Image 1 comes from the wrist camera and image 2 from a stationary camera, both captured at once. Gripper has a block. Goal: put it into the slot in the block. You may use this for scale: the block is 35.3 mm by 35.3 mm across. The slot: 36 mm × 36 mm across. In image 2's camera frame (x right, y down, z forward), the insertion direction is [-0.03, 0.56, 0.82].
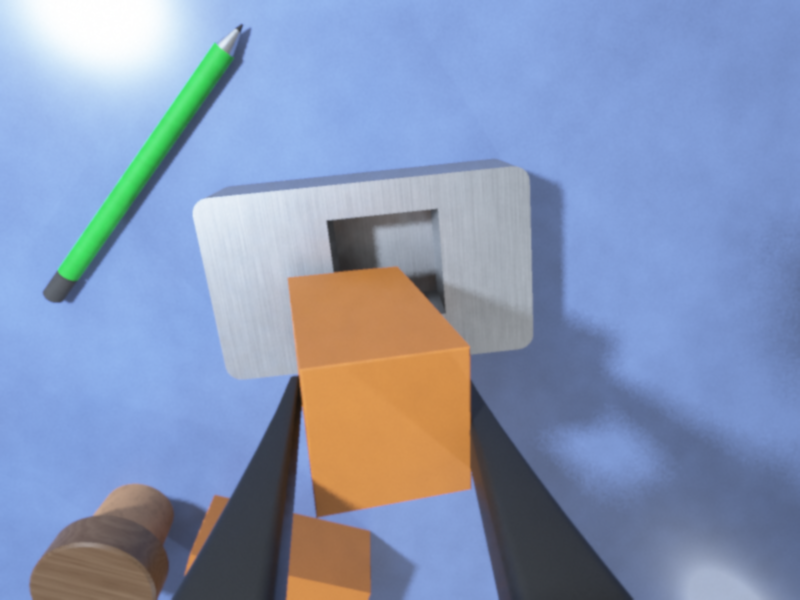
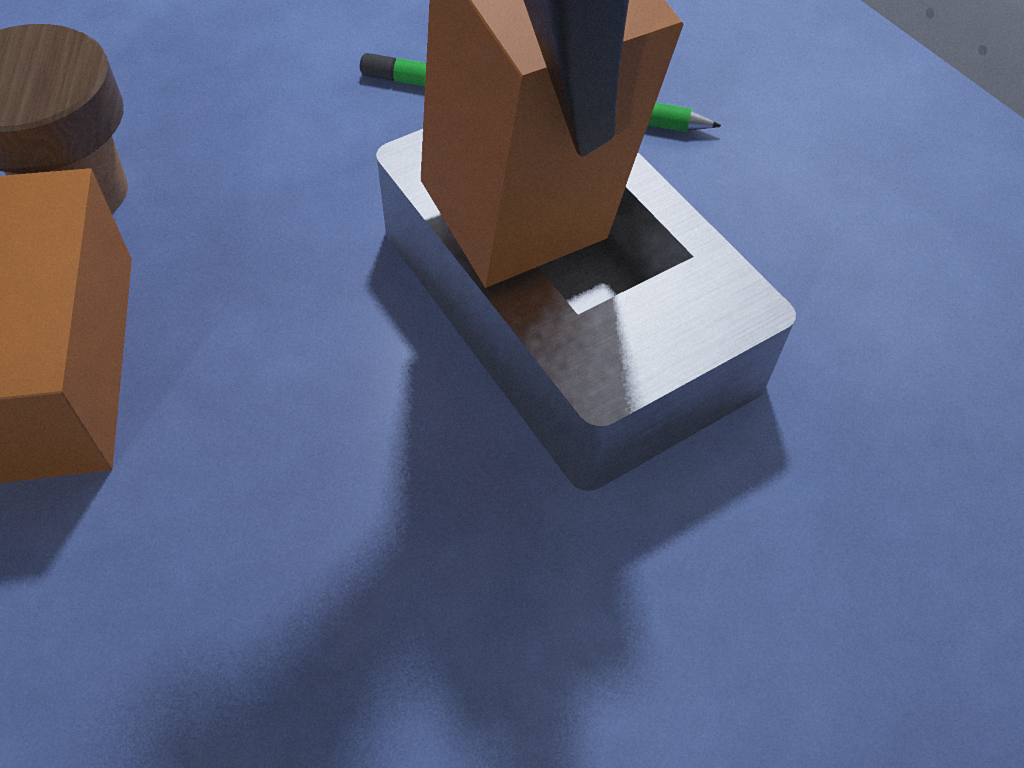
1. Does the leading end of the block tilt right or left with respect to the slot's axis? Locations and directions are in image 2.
Left
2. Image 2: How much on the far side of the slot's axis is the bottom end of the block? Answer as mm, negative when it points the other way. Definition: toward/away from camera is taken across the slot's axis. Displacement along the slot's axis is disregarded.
2.6
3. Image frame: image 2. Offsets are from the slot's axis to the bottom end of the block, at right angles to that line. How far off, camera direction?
2.6 mm too far from the camera.
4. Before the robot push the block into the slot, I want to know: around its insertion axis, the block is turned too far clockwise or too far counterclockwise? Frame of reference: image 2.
Too far clockwise
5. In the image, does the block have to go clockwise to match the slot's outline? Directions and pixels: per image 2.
No.
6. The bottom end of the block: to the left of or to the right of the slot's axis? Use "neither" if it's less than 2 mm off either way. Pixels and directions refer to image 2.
Left
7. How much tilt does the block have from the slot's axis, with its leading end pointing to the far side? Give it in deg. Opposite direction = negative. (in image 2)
7.7
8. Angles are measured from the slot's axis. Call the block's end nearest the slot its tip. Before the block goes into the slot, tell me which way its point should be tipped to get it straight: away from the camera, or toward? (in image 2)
Toward
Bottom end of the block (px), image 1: [347, 323]
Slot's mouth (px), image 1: [387, 268]
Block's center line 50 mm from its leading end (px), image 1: [374, 390]
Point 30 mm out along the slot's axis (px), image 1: [391, 296]
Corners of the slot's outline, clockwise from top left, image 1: [326, 220], [438, 208], [445, 313], [340, 325]
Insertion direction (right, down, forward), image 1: [-0.05, -0.32, 0.95]
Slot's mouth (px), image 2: [595, 239]
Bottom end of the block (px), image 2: [513, 209]
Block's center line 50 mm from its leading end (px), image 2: [541, 66]
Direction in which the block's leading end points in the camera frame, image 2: [-0.12, 0.44, 0.89]
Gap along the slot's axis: 5.4 mm
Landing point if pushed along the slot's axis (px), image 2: [512, 224]
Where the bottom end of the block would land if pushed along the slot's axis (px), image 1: [348, 317]
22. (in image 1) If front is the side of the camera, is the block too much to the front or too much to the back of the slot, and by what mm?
Too much to the back, 17.3 mm.
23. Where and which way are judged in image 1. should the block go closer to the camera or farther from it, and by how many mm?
closer to the camera, 17.3 mm
